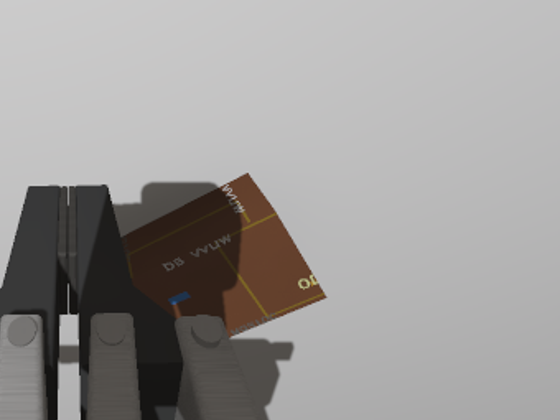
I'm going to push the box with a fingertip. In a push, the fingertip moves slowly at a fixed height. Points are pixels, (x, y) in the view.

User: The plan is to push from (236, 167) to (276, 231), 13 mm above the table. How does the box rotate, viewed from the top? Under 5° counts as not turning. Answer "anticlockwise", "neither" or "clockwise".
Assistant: clockwise

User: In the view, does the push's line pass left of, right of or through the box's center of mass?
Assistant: Right of it

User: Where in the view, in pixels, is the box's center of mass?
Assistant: (208, 270)

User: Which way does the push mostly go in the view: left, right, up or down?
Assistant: down
